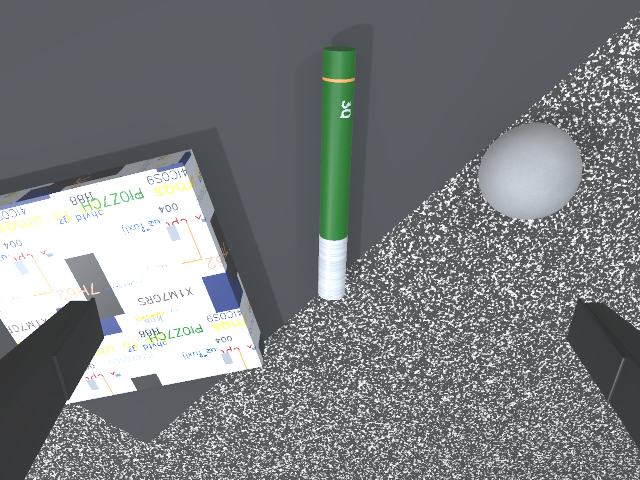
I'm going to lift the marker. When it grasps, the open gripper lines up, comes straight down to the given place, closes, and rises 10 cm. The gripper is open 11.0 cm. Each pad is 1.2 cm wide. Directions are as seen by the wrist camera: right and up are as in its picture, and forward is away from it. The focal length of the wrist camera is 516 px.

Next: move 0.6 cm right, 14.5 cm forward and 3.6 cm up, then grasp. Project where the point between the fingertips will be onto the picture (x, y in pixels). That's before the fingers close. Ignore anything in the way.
(338, 205)

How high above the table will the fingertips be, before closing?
2.6 cm

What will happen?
The fingers miss it, and close on air.

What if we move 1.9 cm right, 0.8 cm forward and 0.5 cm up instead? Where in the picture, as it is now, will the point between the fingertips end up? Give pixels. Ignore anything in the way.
(413, 295)

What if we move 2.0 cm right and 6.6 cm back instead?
(540, 412)
